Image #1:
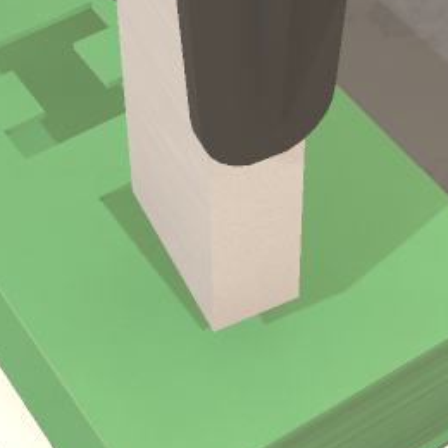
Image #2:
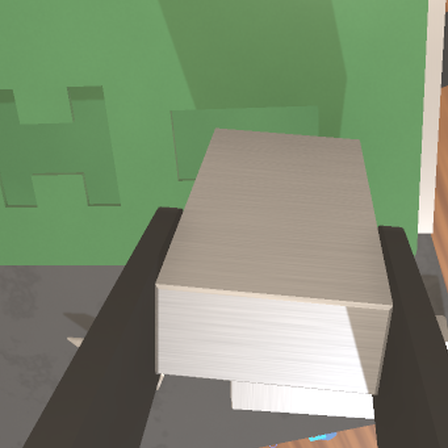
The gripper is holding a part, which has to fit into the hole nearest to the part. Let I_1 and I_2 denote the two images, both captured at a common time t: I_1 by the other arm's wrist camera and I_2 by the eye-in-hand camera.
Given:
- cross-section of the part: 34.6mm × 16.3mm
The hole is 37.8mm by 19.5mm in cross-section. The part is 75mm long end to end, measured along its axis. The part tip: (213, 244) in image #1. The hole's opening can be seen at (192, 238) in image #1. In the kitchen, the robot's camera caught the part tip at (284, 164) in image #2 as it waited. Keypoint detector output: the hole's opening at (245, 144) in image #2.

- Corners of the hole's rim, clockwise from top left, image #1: (98, 197), (183, 155), (292, 281), (202, 331)
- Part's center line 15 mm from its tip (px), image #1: (211, 190)
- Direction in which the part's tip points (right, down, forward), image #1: [0.00, 0.70, 0.72]
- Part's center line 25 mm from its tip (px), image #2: (280, 206)
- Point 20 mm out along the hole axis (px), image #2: (236, 173)
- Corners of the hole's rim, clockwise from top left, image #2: (170, 110), (318, 105), (319, 178), (178, 181)
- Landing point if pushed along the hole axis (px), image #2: (286, 150)
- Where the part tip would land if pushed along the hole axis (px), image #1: (214, 280)
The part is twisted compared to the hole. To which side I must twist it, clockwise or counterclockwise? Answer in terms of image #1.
Counterclockwise
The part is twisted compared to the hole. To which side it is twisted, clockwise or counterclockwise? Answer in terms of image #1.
Clockwise
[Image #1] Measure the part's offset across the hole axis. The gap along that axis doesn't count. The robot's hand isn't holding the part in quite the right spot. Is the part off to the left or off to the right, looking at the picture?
It's off to the right.
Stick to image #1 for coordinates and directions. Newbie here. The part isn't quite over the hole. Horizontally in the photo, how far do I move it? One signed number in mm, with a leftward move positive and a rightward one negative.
+3.7 mm
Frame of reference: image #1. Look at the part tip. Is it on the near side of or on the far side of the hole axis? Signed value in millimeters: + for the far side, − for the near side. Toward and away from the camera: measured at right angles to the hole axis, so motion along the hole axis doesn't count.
-10.2
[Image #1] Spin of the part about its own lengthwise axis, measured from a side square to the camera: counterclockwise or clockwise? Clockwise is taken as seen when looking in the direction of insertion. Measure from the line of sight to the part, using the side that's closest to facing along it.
Counterclockwise
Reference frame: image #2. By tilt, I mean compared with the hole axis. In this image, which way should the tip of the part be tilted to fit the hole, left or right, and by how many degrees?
Right, 2 degrees
